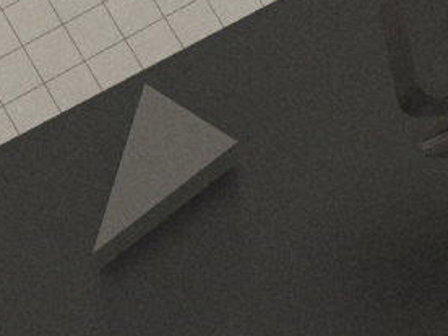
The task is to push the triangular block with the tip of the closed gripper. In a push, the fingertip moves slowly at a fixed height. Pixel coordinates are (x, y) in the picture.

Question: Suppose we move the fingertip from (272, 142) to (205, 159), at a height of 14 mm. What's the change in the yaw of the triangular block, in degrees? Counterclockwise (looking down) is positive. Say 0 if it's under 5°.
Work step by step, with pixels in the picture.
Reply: In the picture, it goes mostly left.
The center of mass is at (160, 168).
The push's line passes through the center of mass.
Pushing left, through the center of mass, slides it with almost no turn.
Answer: 0
